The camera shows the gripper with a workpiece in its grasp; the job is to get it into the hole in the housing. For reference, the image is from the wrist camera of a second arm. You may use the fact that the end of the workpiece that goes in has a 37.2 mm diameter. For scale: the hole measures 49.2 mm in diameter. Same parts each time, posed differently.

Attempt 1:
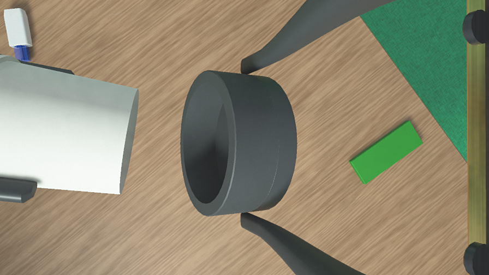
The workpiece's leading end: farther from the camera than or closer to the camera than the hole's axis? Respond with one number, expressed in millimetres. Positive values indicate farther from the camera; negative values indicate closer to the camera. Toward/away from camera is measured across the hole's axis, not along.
-7

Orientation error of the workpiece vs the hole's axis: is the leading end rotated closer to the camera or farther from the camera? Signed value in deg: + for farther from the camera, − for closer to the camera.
-14.4

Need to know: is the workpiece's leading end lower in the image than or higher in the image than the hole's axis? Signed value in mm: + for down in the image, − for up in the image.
-1

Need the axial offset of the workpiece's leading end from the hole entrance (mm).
30

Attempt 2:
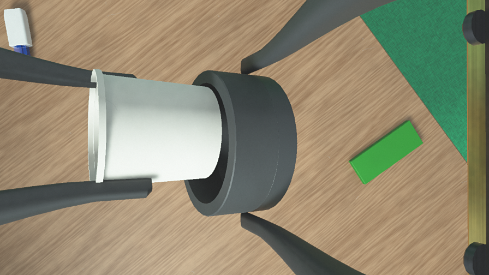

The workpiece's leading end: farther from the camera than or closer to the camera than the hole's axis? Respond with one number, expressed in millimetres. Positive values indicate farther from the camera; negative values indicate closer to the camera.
0

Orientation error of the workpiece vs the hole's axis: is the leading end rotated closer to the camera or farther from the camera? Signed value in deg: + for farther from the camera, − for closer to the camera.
0.0

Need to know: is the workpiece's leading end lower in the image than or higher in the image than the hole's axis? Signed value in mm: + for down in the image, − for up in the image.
-4

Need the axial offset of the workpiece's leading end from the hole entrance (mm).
0

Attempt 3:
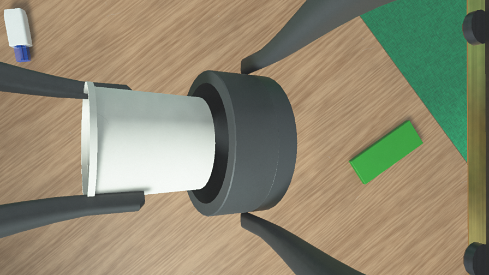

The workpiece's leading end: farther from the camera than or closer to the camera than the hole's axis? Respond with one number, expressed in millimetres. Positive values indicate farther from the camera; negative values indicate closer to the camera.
0

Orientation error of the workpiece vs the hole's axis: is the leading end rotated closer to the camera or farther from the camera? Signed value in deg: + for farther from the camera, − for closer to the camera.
0.0

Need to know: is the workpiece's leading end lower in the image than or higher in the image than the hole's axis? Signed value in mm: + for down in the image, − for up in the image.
0

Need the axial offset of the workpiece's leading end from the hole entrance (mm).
3

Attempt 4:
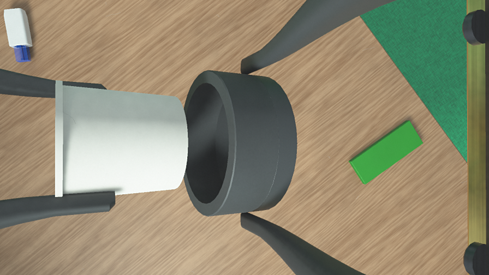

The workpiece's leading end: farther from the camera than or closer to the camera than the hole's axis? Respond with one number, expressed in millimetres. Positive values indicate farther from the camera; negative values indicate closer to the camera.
3

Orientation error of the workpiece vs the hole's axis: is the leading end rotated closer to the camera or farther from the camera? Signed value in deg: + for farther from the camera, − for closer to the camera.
0.0

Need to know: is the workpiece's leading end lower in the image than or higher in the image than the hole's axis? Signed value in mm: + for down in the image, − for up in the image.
0

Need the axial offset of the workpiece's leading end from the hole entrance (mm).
12

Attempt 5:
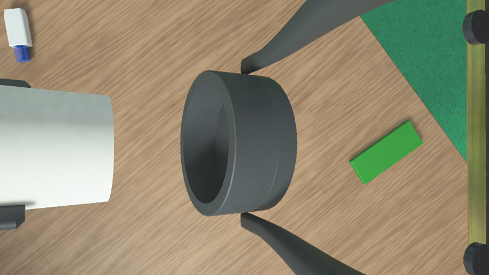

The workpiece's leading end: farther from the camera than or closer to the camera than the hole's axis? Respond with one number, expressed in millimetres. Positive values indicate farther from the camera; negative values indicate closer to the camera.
-2

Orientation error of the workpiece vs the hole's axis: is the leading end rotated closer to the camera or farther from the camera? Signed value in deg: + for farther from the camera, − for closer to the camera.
-0.2

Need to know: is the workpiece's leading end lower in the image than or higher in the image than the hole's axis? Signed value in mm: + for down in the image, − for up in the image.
2

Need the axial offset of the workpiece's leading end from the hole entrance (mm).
37
